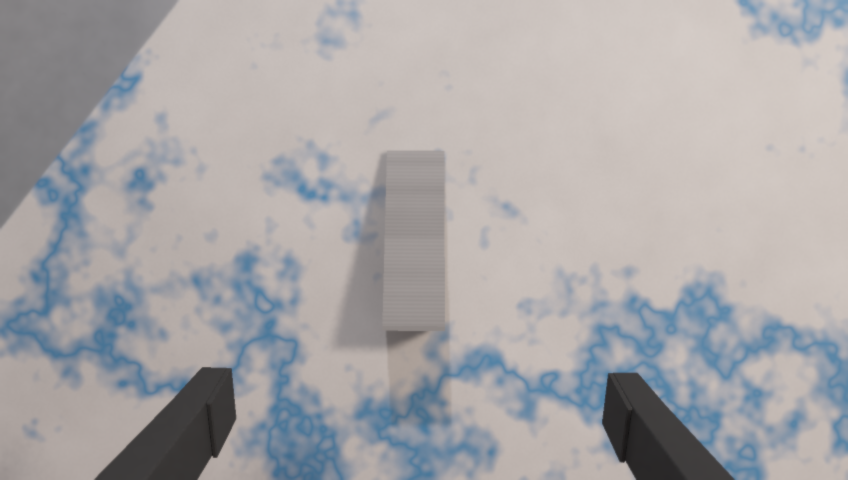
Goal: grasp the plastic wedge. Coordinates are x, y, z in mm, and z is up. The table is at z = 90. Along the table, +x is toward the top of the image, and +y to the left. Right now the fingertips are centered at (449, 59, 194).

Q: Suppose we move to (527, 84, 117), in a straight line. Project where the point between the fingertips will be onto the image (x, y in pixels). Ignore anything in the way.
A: (359, 165)

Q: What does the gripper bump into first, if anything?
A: Nothing

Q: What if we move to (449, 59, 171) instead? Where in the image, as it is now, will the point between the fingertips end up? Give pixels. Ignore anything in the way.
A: (419, 379)

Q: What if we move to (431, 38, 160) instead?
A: (482, 426)

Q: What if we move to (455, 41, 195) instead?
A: (482, 375)

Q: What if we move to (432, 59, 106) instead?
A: (420, 388)

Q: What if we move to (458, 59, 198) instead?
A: (419, 364)

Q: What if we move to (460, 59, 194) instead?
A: (419, 357)

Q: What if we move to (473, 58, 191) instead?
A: (424, 311)
